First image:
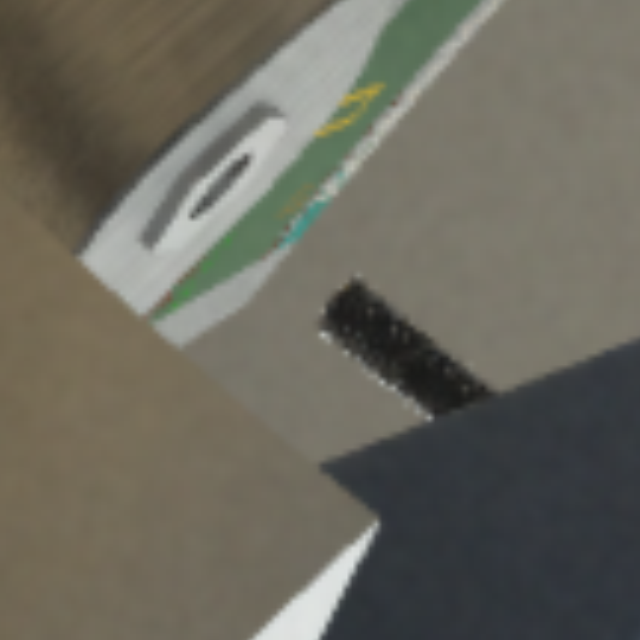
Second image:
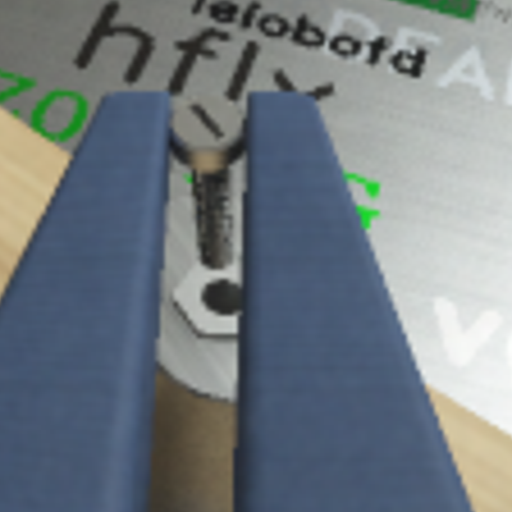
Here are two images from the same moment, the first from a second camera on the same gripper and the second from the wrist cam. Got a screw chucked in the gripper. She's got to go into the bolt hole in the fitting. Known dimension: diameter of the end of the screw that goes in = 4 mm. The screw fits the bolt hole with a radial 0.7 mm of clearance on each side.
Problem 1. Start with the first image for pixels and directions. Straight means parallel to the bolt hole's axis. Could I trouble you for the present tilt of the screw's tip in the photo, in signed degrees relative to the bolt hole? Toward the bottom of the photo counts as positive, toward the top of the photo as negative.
+5°
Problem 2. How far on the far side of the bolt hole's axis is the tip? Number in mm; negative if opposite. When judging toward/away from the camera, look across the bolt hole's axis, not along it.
-3.4
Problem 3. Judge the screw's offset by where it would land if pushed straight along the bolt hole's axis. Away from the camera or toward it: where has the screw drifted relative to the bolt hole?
Toward it
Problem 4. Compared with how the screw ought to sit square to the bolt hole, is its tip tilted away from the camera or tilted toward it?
Away from the camera
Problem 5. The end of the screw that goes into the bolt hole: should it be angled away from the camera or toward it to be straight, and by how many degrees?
Toward the camera, 9°
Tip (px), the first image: x=337, y=302
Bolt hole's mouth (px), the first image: x=221, y=185
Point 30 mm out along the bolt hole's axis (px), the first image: x=586, y=542
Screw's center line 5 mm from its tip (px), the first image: x=403, y=357
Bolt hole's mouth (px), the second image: x=224, y=297
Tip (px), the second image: x=216, y=256
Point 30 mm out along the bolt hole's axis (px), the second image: x=263, y=110
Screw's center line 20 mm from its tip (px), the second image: x=207, y=134
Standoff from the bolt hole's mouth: 10.1 mm
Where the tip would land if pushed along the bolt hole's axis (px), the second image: x=205, y=313
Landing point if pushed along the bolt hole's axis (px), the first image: x=215, y=176
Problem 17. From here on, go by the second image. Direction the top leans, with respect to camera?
Toward the camera.
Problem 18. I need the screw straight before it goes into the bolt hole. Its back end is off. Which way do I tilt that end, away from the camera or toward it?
Away from the camera.
